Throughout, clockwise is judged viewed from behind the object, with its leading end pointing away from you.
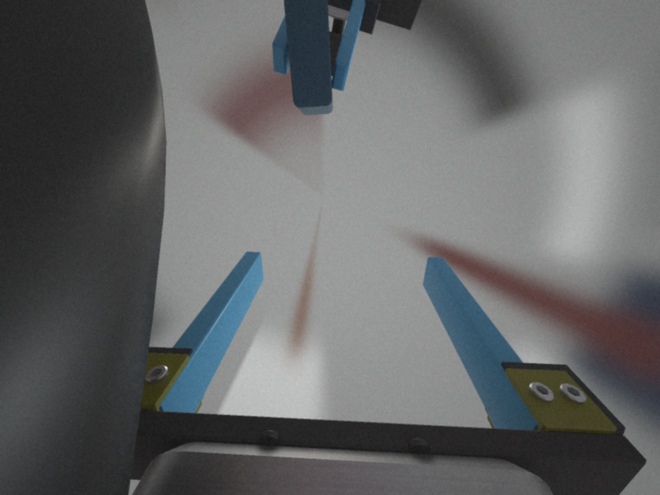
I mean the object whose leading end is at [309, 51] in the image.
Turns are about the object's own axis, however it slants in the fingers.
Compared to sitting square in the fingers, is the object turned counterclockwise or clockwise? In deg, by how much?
clockwise, 17 degrees
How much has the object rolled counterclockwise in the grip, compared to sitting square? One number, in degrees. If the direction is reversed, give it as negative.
-17
